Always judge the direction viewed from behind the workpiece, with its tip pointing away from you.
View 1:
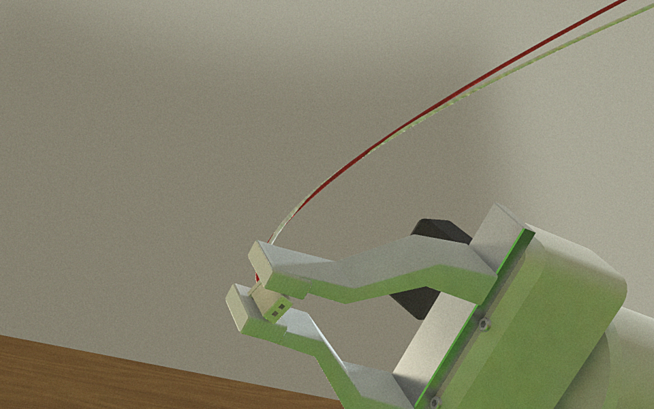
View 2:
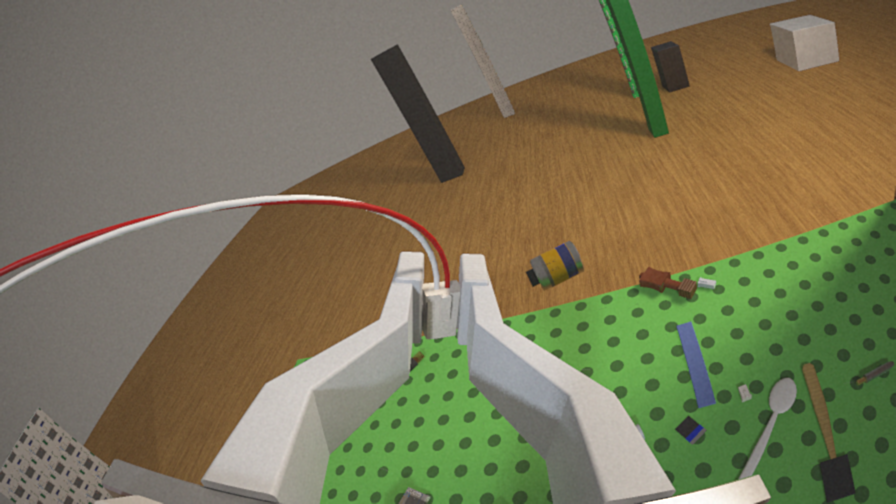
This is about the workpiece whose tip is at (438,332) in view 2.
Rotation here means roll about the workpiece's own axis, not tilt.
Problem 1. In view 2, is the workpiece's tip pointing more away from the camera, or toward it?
Away
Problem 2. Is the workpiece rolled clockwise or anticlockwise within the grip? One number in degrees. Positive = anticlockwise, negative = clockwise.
18
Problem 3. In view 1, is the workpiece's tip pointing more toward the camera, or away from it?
Toward
